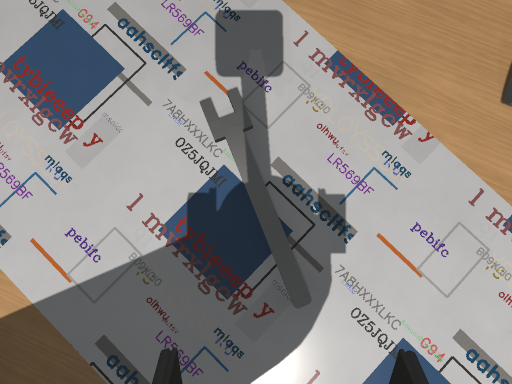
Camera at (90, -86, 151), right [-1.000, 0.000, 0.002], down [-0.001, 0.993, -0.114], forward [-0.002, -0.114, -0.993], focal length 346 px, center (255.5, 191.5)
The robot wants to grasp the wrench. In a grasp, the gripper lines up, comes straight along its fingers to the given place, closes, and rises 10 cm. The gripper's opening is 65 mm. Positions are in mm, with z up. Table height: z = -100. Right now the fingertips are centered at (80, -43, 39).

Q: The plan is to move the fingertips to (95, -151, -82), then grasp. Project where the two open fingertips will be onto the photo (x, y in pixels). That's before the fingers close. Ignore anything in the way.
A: (199, 136) and (293, 137)

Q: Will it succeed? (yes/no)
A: no
